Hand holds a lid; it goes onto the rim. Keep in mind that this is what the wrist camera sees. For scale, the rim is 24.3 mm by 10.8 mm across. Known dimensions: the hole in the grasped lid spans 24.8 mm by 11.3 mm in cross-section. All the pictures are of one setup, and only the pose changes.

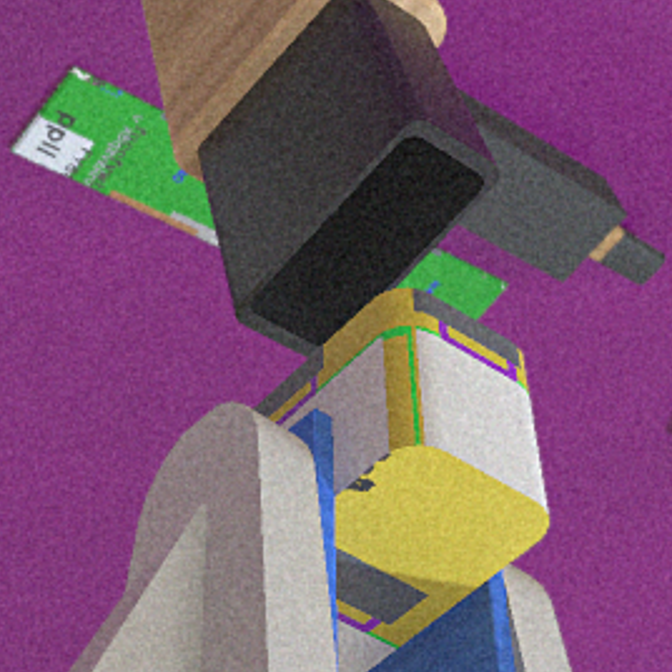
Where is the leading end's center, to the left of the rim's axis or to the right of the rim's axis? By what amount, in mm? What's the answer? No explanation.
Left, 5 mm

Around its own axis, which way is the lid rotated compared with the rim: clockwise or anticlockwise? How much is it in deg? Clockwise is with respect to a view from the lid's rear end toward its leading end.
Anticlockwise, 3 deg

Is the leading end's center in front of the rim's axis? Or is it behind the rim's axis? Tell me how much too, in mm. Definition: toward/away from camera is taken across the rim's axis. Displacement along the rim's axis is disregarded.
Behind, 3 mm

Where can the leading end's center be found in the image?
[354, 415]

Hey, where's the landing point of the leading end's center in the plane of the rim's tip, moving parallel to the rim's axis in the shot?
[316, 292]

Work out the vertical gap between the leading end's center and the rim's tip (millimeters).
14 mm

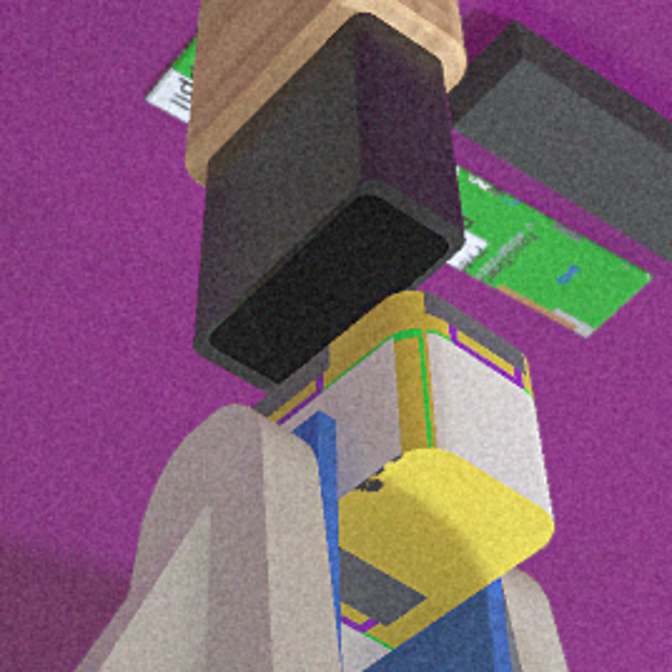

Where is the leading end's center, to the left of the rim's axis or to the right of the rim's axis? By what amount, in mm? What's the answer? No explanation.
Right, 2 mm

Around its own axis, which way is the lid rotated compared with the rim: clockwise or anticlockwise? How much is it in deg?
Clockwise, 3 deg

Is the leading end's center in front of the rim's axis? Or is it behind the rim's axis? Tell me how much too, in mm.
Behind, 2 mm

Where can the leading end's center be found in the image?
[355, 415]

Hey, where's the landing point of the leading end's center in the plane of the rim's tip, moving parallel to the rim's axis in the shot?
[351, 315]

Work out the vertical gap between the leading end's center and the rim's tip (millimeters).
10 mm

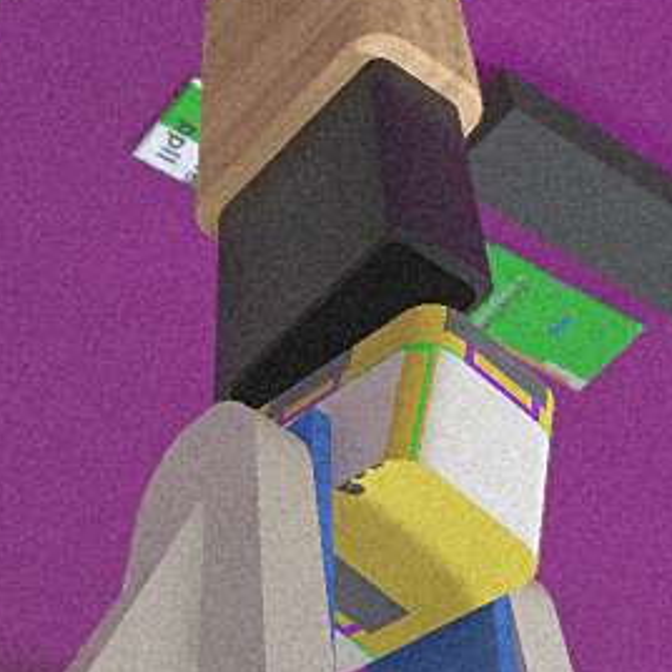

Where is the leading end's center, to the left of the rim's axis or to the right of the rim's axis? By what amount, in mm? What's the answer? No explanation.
Right, 2 mm

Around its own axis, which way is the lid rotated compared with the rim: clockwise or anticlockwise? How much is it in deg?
Clockwise, 2 deg

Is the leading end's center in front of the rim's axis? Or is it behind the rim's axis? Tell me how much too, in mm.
Behind, 1 mm

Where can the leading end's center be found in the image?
[379, 422]

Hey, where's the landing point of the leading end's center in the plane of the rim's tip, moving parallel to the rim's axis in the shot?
[373, 358]

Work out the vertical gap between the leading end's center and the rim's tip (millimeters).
7 mm

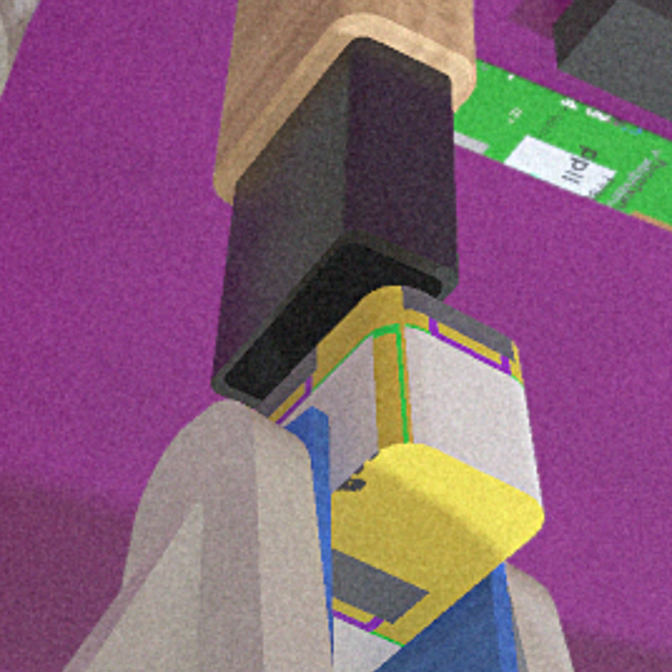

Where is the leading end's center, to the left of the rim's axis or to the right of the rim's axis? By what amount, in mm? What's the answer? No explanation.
Right, 2 mm

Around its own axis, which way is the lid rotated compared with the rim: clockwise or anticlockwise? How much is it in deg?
Clockwise, 5 deg

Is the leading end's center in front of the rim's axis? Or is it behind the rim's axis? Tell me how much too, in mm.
In front, 2 mm

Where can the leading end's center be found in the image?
[353, 415]

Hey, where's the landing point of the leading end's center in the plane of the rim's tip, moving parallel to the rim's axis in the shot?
[356, 323]

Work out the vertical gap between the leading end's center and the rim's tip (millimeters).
9 mm

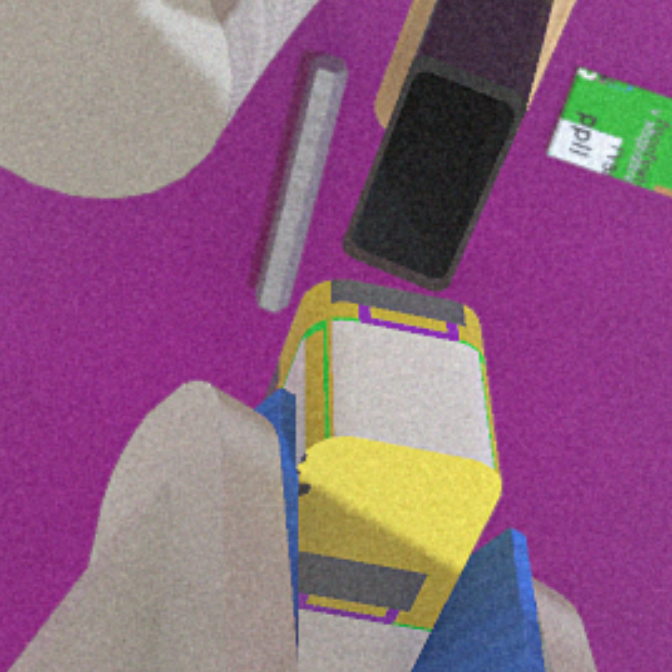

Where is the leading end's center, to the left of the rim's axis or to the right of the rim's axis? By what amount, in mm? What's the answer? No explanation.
0 mm

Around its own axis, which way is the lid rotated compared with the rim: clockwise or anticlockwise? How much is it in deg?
0 deg

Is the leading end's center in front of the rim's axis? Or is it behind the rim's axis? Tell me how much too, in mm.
Behind, 4 mm

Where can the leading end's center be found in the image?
[349, 412]

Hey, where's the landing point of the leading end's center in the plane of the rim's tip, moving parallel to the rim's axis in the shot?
[417, 208]

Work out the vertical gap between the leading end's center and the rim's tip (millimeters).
26 mm

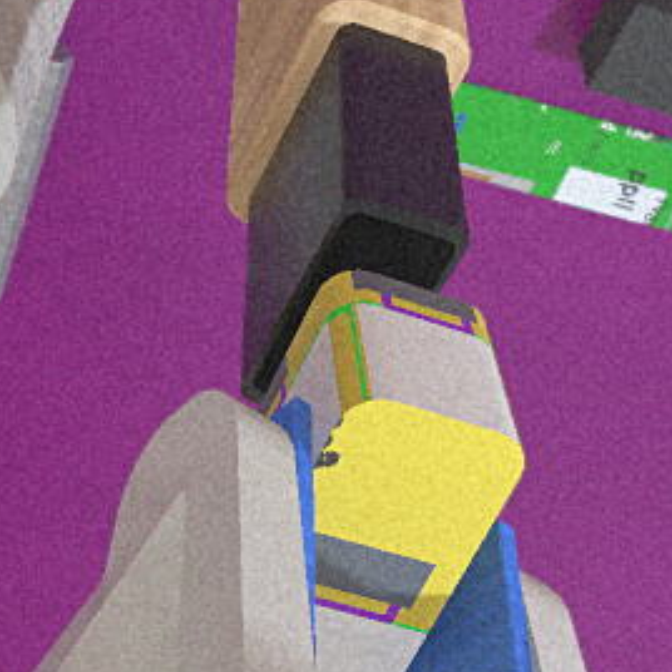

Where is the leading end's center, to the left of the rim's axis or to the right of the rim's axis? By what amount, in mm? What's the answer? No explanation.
Left, 1 mm

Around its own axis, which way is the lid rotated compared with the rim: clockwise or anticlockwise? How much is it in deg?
Clockwise, 1 deg

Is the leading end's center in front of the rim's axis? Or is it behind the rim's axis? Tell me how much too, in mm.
Behind, 3 mm

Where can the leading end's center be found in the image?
[342, 421]

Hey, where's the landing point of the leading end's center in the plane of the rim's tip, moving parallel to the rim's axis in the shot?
[340, 344]

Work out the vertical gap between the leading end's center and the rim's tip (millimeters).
8 mm

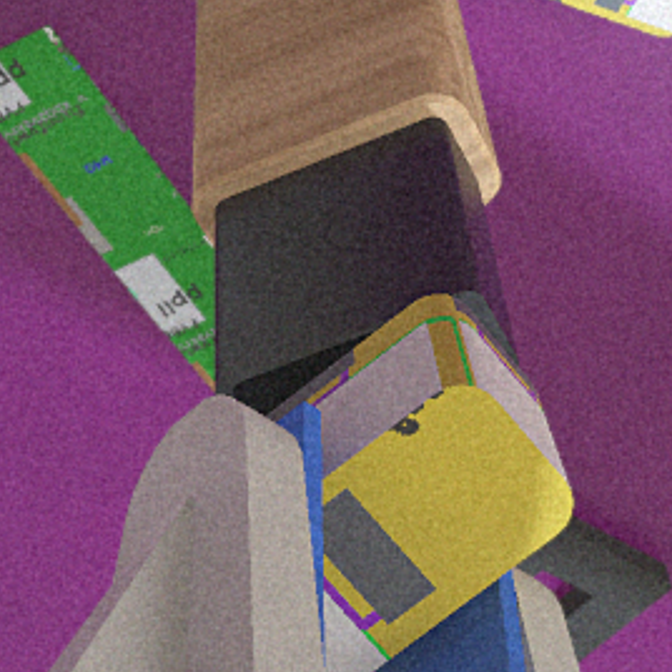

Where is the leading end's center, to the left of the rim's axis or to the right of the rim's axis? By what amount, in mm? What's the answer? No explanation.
Left, 1 mm

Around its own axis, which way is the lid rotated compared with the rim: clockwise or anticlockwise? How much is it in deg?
Anticlockwise, 13 deg

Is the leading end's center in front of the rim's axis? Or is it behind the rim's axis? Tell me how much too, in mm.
In front, 2 mm

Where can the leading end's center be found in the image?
[360, 445]

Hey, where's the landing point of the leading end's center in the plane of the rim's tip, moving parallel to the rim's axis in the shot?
[352, 361]

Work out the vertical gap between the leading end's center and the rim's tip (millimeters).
9 mm

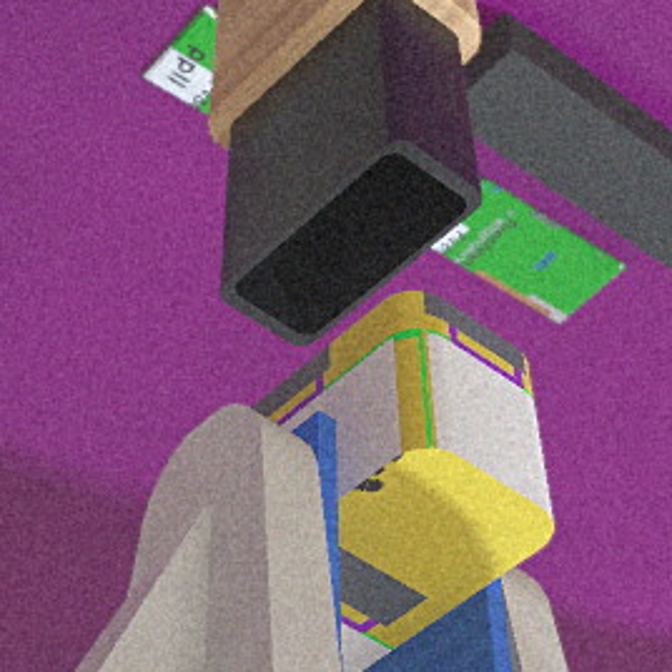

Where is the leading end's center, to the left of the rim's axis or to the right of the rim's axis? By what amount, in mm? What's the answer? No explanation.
0 mm

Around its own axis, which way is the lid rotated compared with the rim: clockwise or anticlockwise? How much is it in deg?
0 deg

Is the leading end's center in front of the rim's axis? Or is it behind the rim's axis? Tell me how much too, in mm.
0 mm

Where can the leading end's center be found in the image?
[355, 415]

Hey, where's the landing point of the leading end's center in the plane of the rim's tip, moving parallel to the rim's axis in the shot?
[348, 247]

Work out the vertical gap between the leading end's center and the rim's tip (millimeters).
18 mm
